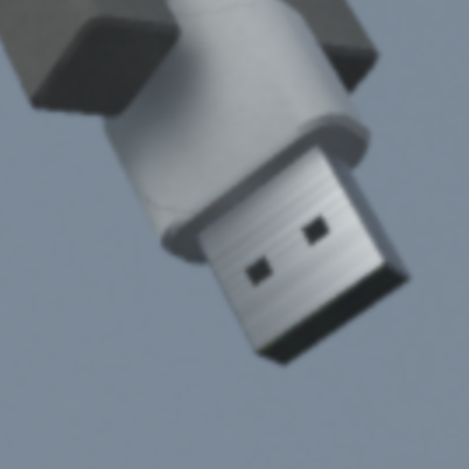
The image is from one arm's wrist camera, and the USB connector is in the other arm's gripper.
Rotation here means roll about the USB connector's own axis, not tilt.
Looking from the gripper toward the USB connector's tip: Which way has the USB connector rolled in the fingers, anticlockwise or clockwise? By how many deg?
anticlockwise, 21.5°

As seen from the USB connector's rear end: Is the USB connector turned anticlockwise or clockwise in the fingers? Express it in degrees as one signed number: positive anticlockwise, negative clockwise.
21.5

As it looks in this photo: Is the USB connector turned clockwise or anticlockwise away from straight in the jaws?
clockwise
